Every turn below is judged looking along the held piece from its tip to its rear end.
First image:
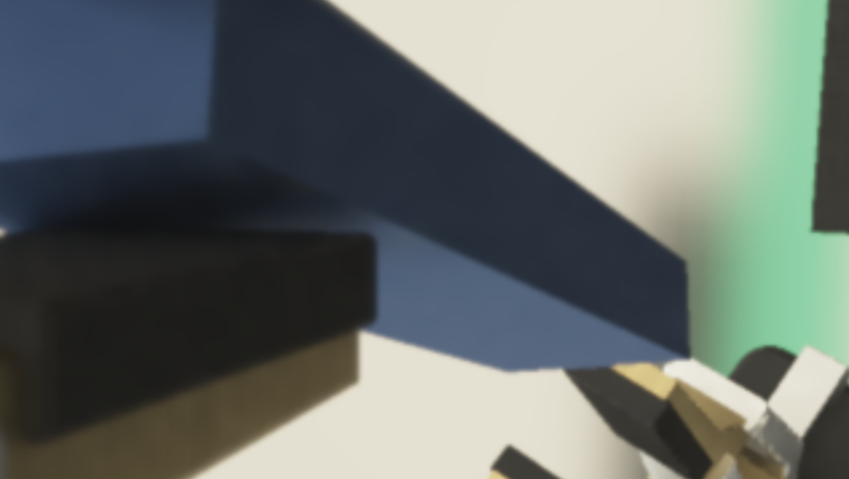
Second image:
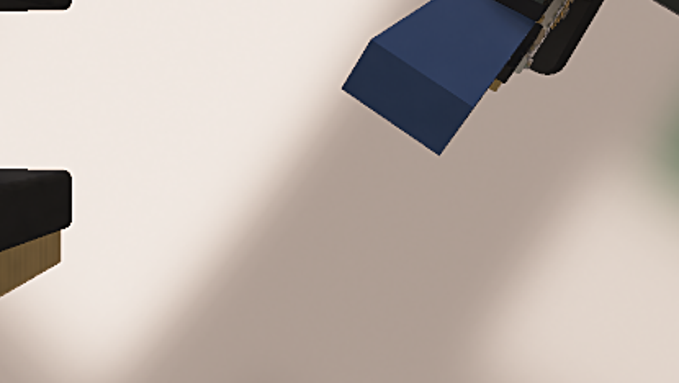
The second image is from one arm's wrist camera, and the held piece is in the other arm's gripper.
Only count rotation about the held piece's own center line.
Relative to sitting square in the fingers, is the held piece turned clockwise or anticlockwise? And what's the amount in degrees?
clockwise, 6.3°
